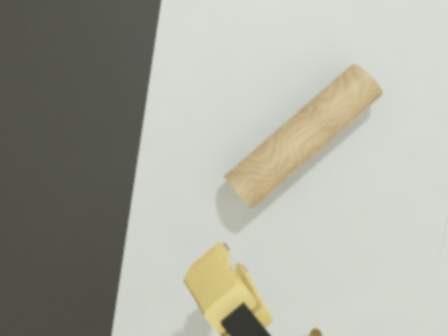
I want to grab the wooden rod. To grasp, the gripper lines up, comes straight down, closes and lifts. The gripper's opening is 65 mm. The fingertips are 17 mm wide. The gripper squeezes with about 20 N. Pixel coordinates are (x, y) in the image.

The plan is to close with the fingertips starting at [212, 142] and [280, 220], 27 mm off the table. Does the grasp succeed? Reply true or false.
false
